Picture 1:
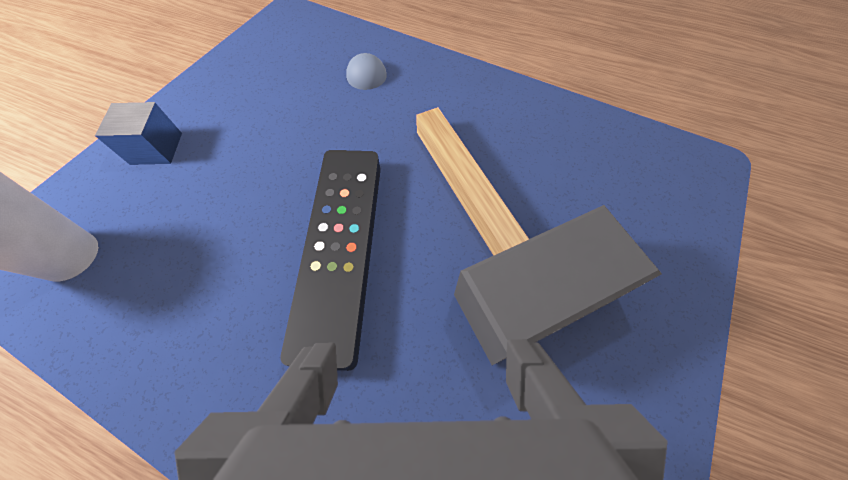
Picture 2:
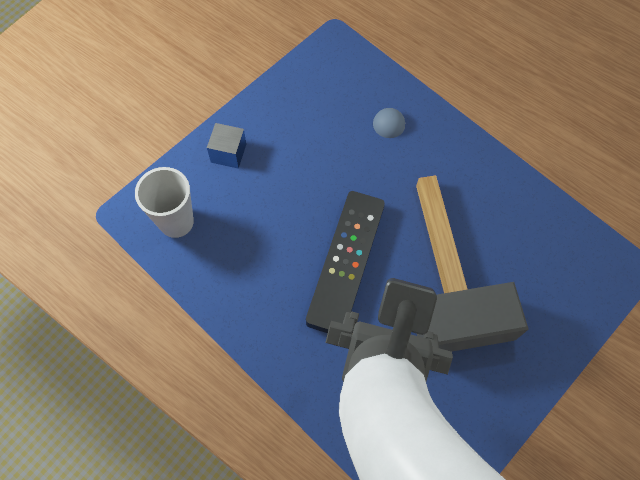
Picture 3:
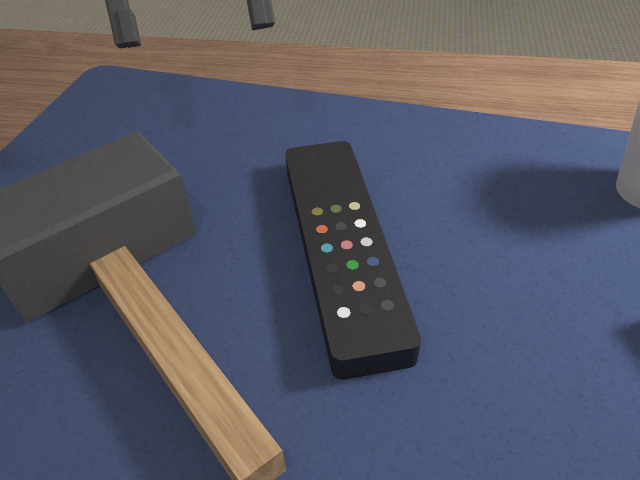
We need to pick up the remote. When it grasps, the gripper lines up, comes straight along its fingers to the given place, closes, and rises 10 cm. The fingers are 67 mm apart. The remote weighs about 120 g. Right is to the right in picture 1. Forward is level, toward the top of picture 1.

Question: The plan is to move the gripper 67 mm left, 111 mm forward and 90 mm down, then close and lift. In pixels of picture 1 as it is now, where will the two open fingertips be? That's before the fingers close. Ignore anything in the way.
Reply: (293, 226) and (379, 225)

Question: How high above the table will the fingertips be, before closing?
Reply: 16 mm

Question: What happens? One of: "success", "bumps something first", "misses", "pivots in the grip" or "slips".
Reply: success

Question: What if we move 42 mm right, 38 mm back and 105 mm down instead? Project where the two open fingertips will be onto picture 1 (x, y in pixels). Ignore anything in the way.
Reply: (436, 447) and (543, 445)

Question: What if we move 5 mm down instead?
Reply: (339, 366) and (503, 362)
